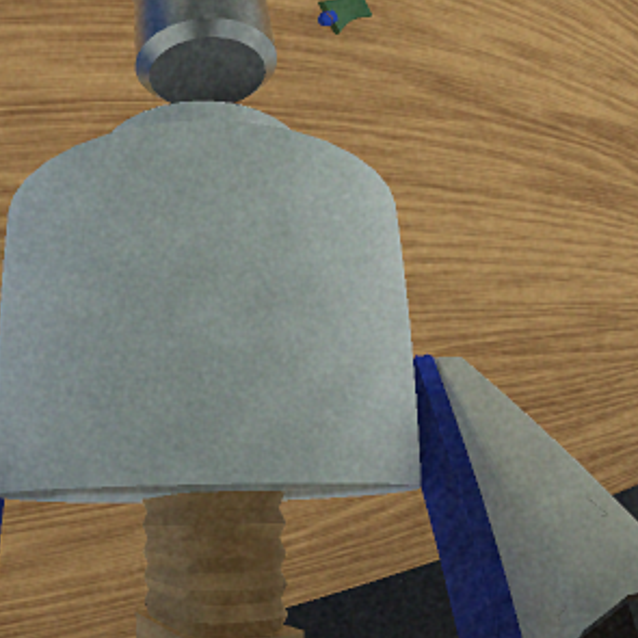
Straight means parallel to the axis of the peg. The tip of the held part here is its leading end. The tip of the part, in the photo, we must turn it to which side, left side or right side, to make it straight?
left
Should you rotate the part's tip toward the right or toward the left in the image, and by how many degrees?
Toward the left, 3.1°
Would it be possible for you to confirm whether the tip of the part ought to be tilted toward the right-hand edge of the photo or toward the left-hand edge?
It ought to be tilted toward the left-hand edge.
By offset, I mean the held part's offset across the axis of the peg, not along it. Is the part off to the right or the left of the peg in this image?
The left
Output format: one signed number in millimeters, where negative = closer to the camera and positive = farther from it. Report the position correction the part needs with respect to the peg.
-2.0
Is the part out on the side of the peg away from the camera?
Yes
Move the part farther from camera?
No
